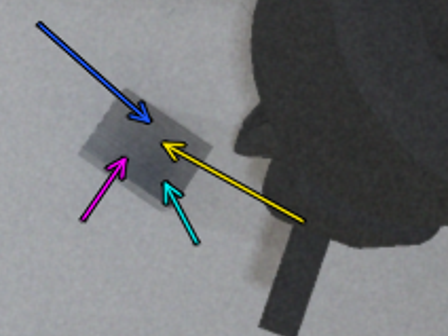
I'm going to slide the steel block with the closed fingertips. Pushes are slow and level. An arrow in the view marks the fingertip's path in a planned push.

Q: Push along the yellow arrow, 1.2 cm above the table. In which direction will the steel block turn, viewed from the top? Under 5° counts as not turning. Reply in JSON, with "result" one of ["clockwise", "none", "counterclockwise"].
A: {"result": "counterclockwise"}
